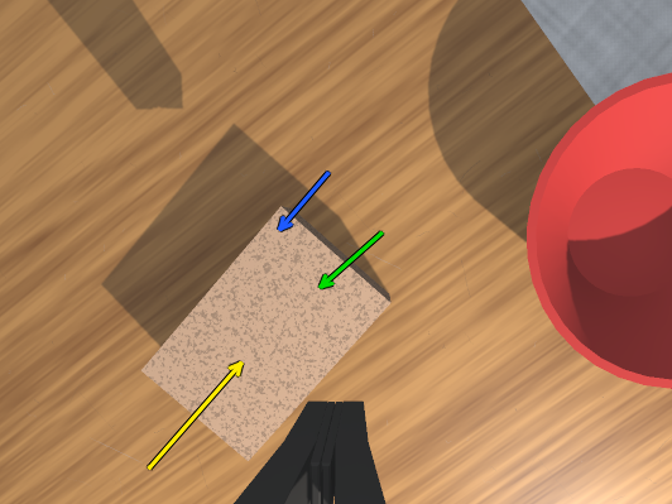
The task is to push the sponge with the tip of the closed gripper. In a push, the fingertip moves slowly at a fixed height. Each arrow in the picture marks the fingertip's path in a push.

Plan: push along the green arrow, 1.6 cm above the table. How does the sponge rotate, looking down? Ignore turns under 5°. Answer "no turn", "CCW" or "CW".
no turn
